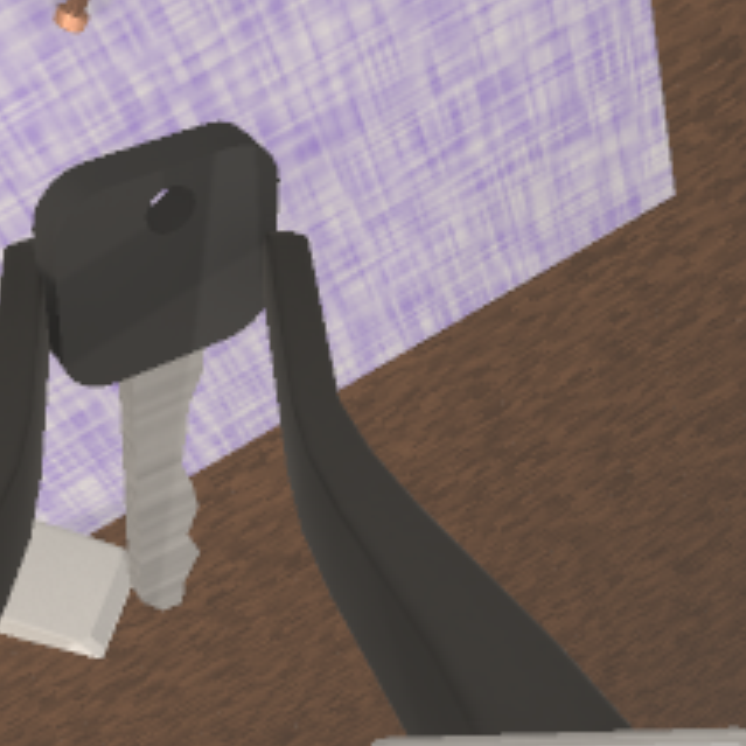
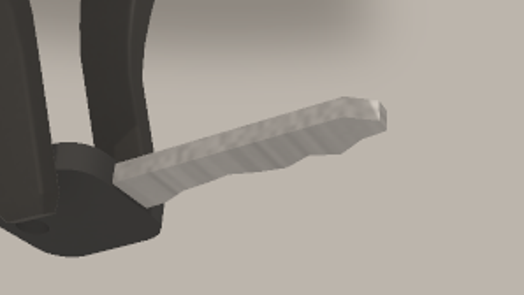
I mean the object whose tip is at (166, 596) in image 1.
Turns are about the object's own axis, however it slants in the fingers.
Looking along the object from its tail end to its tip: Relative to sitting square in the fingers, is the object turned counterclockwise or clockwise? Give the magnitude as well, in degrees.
28 degrees counterclockwise
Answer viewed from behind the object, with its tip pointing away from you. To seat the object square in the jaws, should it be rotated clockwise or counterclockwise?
Clockwise
